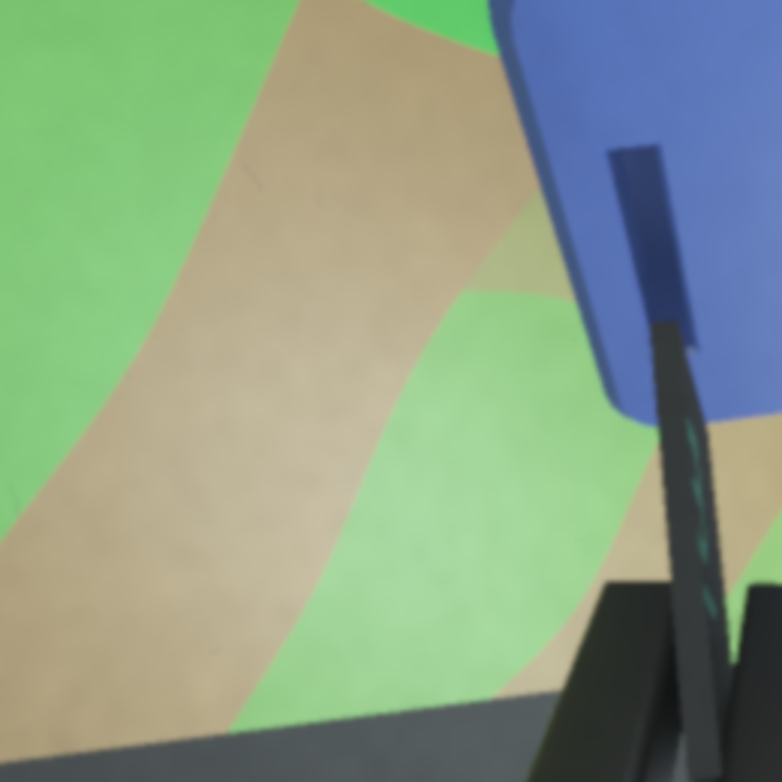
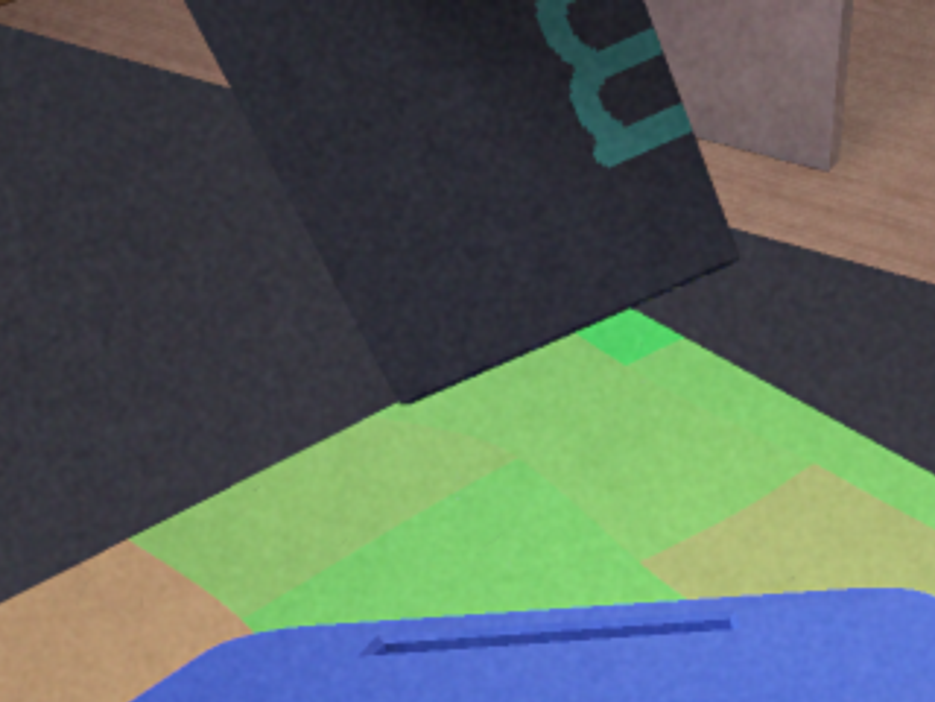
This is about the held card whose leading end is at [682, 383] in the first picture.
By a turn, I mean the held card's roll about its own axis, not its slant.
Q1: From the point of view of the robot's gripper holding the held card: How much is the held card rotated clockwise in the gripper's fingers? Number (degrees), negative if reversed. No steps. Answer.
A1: 5
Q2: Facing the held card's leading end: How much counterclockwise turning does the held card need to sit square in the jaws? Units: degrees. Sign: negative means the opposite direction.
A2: -5
